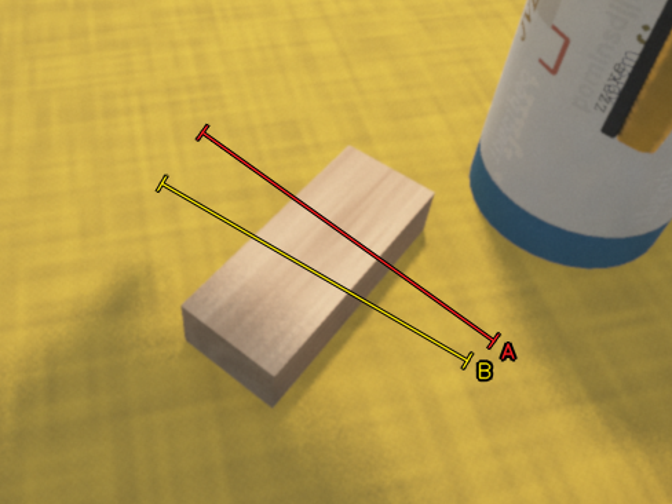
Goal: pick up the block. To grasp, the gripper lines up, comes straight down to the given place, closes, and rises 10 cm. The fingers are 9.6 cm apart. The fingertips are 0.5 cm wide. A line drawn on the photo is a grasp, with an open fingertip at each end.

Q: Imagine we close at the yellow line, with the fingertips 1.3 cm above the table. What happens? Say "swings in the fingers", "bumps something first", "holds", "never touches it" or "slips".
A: holds
